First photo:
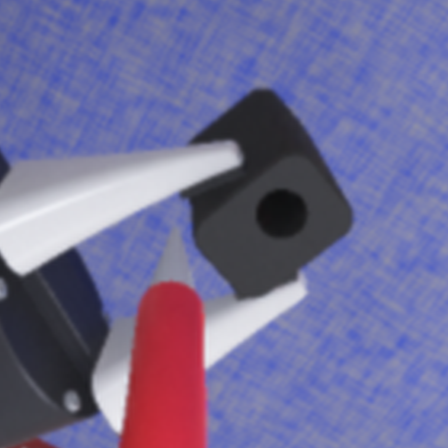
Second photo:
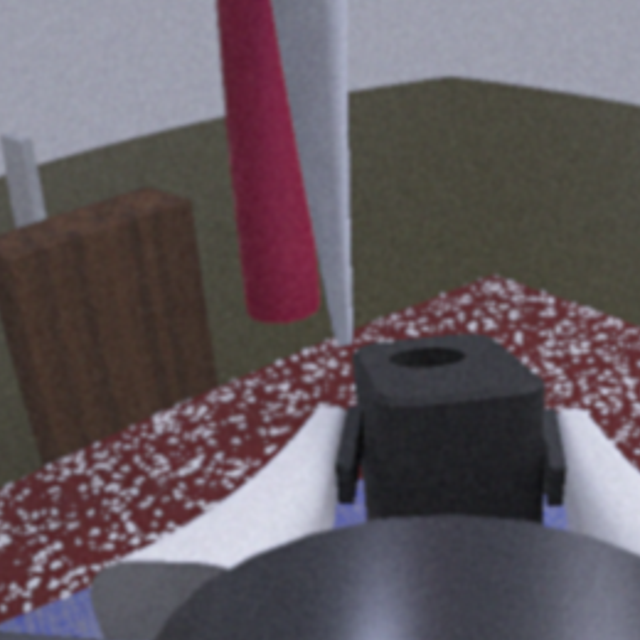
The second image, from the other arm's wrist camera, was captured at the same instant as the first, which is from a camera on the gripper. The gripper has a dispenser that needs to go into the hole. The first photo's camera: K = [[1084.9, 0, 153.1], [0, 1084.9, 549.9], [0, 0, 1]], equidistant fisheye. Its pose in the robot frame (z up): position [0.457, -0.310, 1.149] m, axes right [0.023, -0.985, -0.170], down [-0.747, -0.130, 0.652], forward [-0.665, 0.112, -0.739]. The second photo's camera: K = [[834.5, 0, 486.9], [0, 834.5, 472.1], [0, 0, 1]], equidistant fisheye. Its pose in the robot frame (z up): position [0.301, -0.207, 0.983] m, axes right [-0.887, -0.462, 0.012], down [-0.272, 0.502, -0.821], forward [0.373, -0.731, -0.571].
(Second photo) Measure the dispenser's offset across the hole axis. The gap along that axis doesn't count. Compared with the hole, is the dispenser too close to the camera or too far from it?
Too close

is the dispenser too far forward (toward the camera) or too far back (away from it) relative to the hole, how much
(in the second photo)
too far forward, 20.7 mm

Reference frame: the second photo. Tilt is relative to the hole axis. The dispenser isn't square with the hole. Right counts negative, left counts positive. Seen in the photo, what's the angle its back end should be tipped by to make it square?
-3°

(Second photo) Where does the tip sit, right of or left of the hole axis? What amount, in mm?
left, 11.1 mm

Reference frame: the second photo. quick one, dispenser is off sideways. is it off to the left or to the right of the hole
to the left

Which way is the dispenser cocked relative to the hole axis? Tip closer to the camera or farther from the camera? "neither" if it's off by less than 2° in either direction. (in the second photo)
neither
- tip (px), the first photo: (175, 231)
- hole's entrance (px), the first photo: (281, 214)
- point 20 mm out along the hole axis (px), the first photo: (291, 242)
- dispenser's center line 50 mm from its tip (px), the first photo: (170, 310)
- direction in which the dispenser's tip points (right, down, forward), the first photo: [0.03, -0.54, 0.84]
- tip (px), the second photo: (344, 343)
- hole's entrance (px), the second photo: (427, 357)
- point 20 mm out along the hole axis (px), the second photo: (421, 225)
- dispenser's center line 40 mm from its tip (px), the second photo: (311, 18)
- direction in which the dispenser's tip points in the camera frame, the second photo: [0.07, 0.91, 0.41]
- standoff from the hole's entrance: 8.2 mm
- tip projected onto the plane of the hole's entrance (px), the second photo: (349, 405)
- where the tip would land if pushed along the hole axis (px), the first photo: (175, 220)

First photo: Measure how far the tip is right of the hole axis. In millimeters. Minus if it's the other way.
-23.3

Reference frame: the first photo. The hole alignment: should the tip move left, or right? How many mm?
right, 23.3 mm
